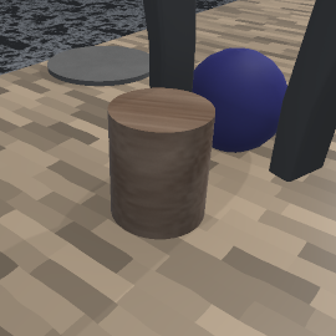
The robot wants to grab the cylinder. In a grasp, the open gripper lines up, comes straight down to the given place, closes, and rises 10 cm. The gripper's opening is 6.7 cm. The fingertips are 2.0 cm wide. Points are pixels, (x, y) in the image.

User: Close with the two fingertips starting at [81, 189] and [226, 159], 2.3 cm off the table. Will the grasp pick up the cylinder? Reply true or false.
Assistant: true
